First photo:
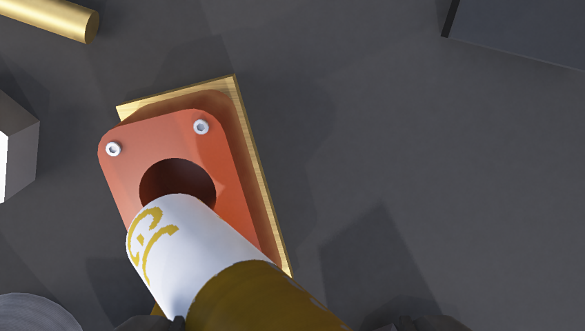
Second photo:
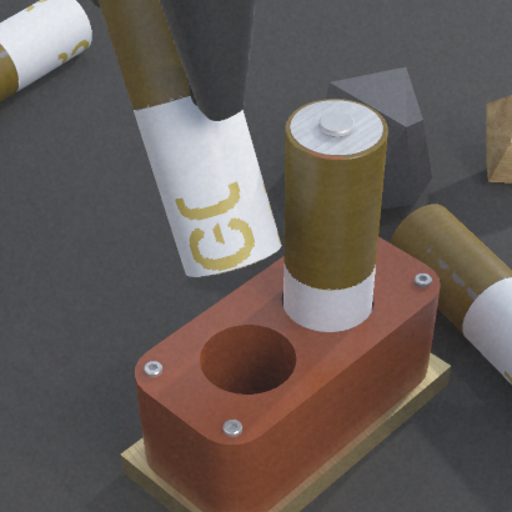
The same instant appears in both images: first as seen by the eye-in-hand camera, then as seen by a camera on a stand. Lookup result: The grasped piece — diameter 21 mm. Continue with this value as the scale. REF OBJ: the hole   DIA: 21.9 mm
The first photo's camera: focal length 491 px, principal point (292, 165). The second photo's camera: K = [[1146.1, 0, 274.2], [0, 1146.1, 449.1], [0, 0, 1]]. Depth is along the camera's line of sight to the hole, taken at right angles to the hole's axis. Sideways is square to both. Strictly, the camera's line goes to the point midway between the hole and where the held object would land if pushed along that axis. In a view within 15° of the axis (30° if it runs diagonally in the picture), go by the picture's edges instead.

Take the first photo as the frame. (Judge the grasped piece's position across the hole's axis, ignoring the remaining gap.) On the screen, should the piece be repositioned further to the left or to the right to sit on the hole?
It should be repositioned further to the left.
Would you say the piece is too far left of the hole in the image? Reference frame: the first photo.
No
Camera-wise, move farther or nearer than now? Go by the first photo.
Farther
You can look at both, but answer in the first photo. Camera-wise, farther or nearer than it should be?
Nearer
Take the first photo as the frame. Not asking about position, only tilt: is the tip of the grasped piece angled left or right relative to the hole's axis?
Left
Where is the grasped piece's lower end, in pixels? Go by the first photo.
(171, 235)
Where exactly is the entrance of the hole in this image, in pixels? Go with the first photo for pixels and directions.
(177, 194)
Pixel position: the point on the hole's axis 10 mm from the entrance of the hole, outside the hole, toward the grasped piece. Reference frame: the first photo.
(169, 209)
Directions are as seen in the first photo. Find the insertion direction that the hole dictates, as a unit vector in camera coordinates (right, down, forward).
[0.00, -0.33, 0.95]
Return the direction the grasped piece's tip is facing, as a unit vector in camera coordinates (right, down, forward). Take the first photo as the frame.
[-0.55, -0.29, 0.79]
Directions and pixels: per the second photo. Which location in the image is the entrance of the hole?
(248, 358)
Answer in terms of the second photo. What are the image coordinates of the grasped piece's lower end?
(233, 260)
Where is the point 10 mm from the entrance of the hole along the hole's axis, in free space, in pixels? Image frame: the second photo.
(247, 326)
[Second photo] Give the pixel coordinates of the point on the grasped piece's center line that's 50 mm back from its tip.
(159, 16)
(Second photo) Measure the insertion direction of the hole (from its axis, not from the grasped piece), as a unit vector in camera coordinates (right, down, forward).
[0.00, 0.64, 0.77]
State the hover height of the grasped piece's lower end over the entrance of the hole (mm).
25.9 mm
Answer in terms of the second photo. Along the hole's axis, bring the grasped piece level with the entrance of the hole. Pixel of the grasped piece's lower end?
(236, 347)
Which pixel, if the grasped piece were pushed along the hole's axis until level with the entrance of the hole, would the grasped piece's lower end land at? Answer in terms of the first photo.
(192, 193)
